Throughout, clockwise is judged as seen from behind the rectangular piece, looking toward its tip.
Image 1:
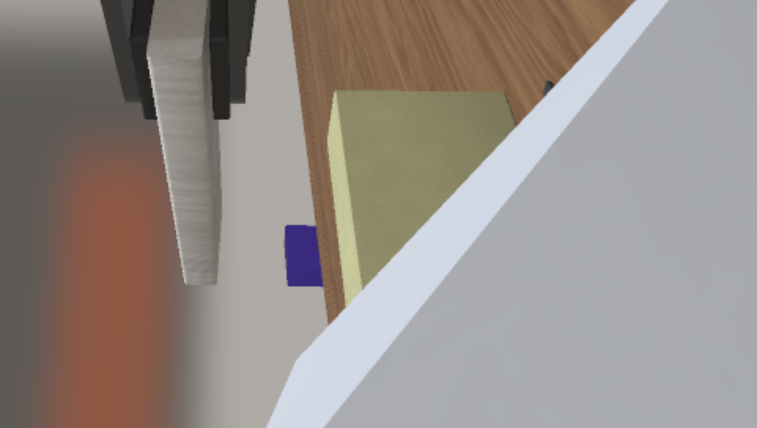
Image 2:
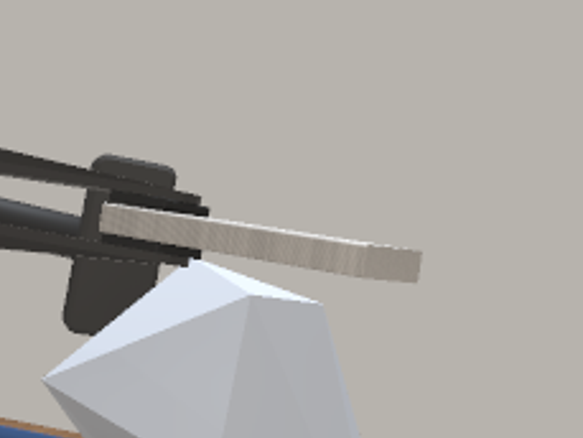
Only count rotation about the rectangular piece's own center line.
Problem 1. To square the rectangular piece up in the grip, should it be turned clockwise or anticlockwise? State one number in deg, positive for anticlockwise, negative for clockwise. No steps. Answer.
3
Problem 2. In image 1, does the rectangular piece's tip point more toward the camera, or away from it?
Away
